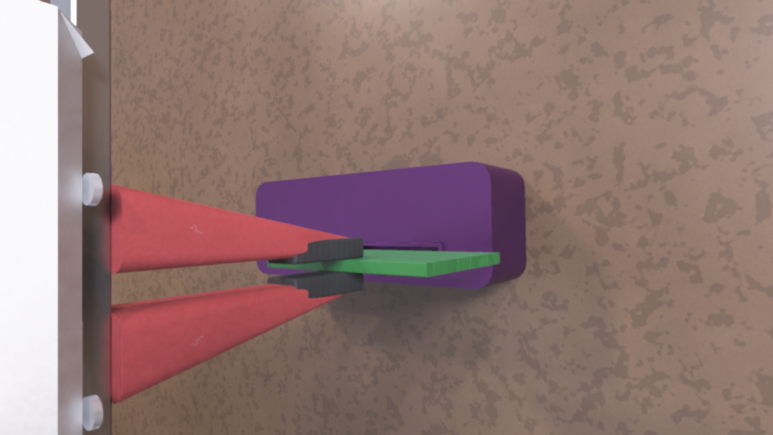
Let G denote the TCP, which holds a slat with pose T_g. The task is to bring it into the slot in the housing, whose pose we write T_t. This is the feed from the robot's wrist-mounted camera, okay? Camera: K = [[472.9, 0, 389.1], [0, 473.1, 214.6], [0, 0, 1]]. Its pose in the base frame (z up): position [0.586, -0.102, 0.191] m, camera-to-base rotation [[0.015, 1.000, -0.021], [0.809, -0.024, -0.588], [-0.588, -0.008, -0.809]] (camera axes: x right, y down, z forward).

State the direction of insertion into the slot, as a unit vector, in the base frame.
[0.00, 0.00, -1.00]
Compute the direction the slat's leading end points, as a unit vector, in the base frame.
[0.00, 0.00, -1.00]
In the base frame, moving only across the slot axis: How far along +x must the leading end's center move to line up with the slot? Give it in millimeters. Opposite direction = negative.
0
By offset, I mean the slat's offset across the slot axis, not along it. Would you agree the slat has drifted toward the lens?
Yes
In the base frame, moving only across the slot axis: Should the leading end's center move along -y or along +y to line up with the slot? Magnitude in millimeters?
-y, 32 mm
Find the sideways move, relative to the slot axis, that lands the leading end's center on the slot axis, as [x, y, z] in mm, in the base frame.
[0.0, -31.7, 0.0]
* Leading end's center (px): [421, 255]
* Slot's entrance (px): [376, 251]
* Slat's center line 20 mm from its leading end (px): [387, 259]
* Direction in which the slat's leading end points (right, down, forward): [0.59, 0.01, 0.81]
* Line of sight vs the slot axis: 38°
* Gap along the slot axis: 15 mm
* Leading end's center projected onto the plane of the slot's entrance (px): [443, 253]
